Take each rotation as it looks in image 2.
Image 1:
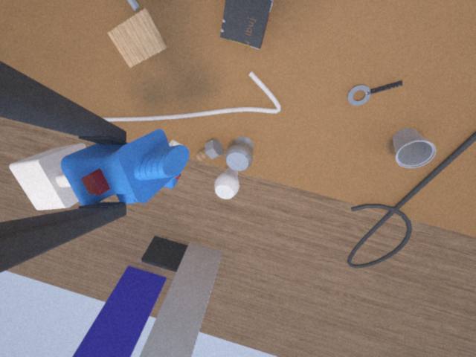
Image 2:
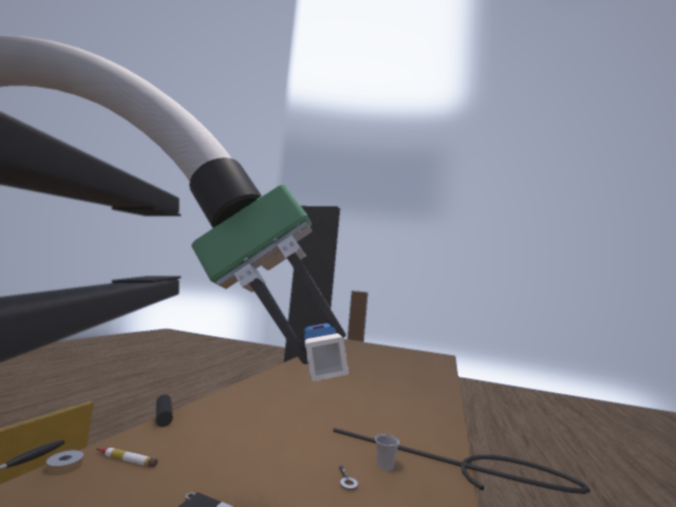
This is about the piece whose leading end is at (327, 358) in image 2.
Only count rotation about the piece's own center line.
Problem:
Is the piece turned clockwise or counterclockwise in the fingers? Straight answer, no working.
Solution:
clockwise
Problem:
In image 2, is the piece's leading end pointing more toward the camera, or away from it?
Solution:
toward
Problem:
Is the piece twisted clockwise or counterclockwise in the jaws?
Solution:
clockwise
